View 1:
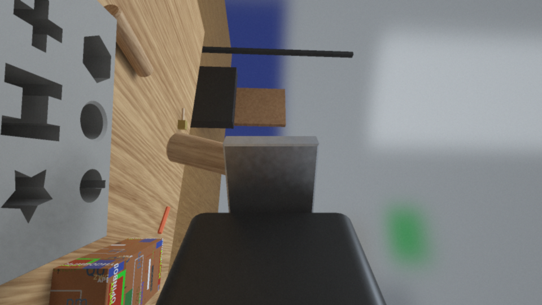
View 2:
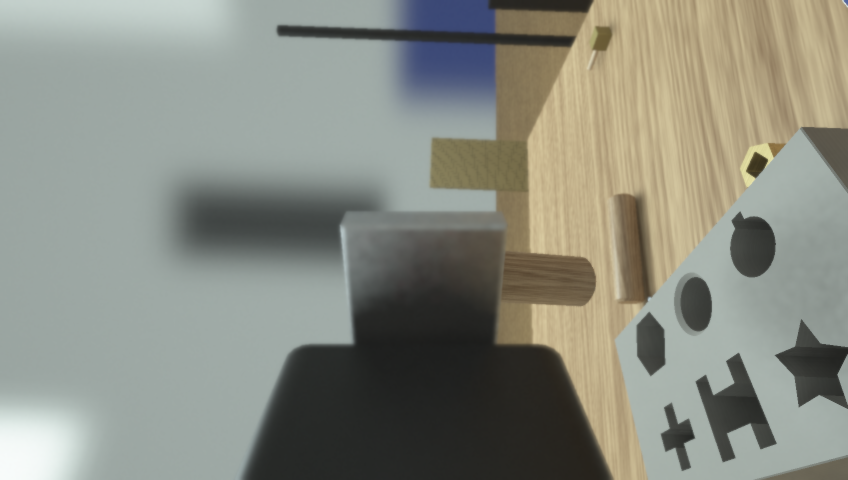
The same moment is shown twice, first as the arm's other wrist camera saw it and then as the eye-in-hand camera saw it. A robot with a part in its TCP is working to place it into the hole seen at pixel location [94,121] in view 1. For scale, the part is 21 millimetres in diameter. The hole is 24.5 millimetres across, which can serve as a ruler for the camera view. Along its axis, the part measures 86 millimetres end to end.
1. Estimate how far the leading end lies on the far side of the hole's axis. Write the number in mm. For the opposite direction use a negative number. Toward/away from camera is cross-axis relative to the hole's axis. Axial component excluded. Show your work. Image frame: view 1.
View 1: leading end at (172, 146), hole at (94, 121)
View 2: leading end at (583, 281), hole at (691, 303)
Let g be the gap along the axis, d the offset away from view 1's camera, and s the offset downward in view 1
s ≈ 15.6 mm
In view 1 it looks 43.9 mm out along the axis: 0.84 g + 0.54 d - 0.02 s = 43.9
In view 2 it looks -7.5 mm across the axis (down is positive): -0.81 d - 0.59 s = -7.5
Solving: g = 54.0 mm, d = -2.1 mm
Final answer: -2.1

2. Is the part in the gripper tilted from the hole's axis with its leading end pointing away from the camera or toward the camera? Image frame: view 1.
away

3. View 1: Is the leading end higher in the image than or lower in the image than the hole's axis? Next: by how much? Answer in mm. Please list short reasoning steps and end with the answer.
Leading end at (172, 146), hole at (94, 121)
Gap along the axis ≈ 53.9 mm
Pushed straight in, it lands at (93, 144)
Its miss has a component of 22.7 px down in the image
Scale that way ≈ 1.46 px/mm
Offset = 22.7 / 1.46 = 15.5 mm
Final answer: lower, 15.5 mm

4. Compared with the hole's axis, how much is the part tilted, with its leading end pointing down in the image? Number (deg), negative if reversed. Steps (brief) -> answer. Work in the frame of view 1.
Leading end at (172, 146)
30 mm back along its center line: (213, 156)
If it were straight, that would be at (216, 147)
The difference has a component of 9.0 px down in the image
At about 1.45 px/mm, that's 9.0 / 1.45 = 6.2 mm
Its rear end leans asin(6.2 / 30) = 12° that way, so its leading end points up in the image
Final answer: -12

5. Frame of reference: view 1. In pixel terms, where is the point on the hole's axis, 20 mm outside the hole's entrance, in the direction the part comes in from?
(124, 122)

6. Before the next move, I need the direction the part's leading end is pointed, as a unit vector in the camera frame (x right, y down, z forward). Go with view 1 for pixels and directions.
[-0.97, -0.24, 0.09]

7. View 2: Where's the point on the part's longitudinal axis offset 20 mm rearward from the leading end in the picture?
(541, 278)

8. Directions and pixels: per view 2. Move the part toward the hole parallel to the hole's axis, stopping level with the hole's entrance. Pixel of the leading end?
(710, 286)

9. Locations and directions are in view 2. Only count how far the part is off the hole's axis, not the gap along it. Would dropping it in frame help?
Yes

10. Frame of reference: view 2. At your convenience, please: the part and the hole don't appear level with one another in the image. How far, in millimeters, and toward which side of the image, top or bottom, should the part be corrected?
Toward the bottom, 7.7 mm
